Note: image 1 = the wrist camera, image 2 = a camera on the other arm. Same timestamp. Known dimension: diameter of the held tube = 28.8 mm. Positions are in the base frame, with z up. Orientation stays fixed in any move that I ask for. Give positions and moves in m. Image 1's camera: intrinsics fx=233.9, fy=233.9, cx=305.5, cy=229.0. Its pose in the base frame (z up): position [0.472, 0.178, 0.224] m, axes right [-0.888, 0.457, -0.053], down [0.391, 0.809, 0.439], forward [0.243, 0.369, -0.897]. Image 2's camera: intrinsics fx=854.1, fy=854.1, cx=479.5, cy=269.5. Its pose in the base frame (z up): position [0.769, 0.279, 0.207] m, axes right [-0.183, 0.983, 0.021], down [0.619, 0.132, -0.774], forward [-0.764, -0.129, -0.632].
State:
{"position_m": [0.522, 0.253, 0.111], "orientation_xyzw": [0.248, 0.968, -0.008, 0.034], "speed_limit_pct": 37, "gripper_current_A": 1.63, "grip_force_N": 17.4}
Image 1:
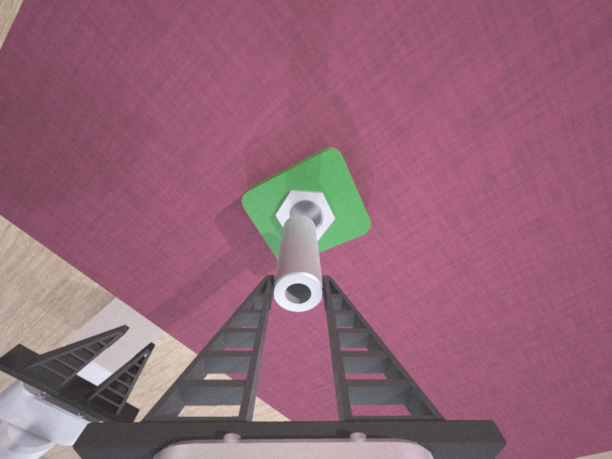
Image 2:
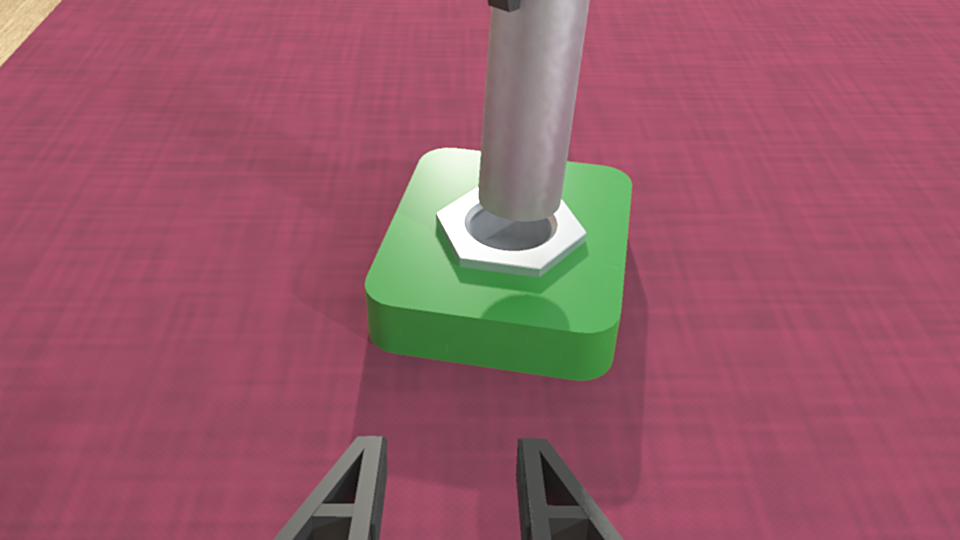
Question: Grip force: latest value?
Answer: 17.4 N

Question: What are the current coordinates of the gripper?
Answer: [0.522, 0.253, 0.111]

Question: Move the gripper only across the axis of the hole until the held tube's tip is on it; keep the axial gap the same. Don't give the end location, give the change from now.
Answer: [-0.006, -0.003, 0.000]
